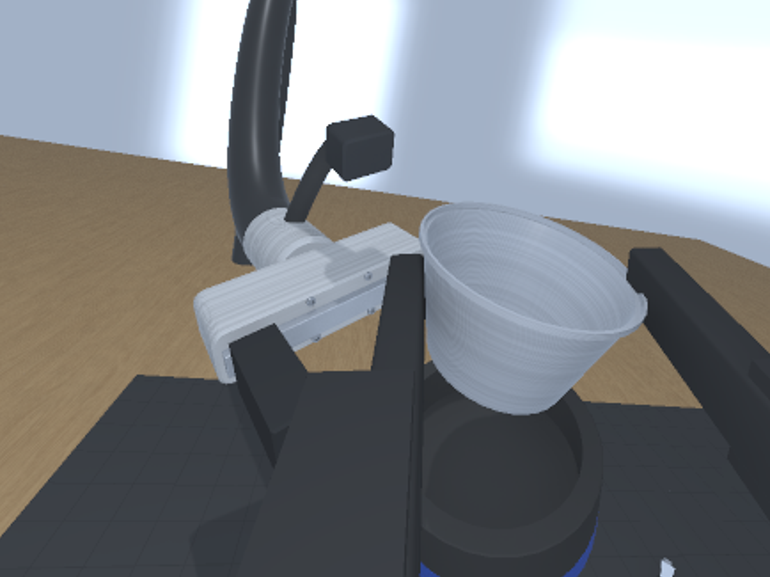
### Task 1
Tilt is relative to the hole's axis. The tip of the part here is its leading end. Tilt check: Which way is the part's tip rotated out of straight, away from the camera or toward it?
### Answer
The tip is rotated 3.1° toward the camera.

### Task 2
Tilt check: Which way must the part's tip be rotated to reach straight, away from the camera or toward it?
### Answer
The tip must be rotated 3.1° away from the camera.

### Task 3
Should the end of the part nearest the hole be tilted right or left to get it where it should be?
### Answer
right

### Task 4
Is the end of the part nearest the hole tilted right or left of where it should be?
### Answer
left

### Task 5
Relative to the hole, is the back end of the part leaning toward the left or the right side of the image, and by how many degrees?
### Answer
Toward the right side, 15.2 degrees

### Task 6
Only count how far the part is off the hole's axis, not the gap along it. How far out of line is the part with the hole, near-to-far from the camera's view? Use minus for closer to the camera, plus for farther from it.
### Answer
+5.9 mm

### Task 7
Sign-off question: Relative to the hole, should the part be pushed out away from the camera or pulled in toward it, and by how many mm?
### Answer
In toward the camera, 5.9 mm

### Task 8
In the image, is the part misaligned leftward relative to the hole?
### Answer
No

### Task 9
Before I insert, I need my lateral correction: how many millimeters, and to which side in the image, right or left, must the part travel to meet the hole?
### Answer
1.4 mm, left
